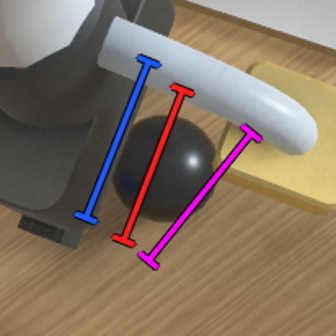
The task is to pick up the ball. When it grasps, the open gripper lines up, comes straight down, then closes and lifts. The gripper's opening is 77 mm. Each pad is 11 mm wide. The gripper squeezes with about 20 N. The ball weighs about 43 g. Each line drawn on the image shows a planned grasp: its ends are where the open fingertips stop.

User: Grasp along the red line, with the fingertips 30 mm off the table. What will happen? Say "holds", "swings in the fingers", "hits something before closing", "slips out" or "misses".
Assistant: holds
